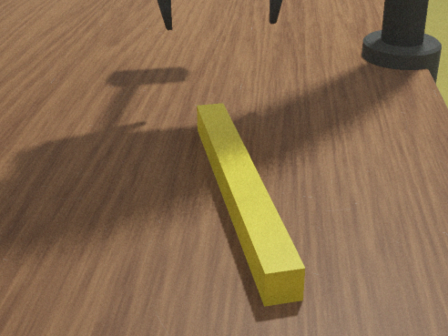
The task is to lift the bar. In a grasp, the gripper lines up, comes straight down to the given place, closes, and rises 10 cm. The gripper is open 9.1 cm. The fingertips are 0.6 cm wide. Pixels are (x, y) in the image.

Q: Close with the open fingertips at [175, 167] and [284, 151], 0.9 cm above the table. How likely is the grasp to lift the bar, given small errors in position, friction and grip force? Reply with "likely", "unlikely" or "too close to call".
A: likely
